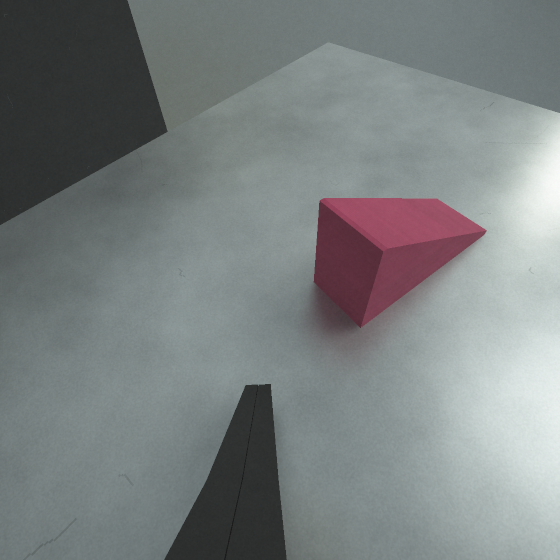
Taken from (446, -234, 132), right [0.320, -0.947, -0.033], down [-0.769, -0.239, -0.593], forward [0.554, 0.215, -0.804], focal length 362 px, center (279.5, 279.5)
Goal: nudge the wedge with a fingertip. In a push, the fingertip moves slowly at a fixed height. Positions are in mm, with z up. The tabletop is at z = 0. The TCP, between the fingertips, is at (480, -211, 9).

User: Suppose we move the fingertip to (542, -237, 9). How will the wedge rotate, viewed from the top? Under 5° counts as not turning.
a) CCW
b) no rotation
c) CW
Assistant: b
